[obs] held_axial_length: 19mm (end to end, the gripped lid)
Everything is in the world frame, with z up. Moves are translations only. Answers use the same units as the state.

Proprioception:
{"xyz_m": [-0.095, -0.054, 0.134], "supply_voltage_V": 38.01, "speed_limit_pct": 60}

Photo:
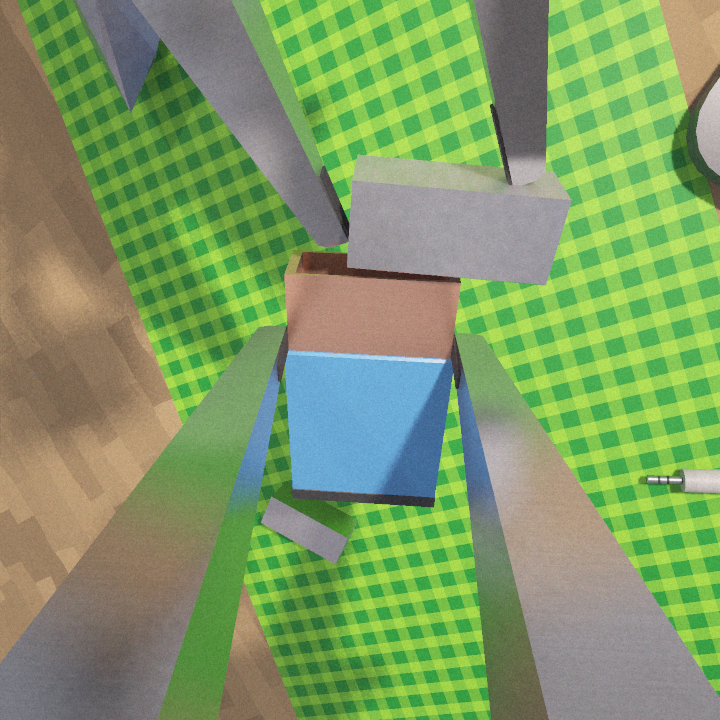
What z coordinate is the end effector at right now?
0.134 m
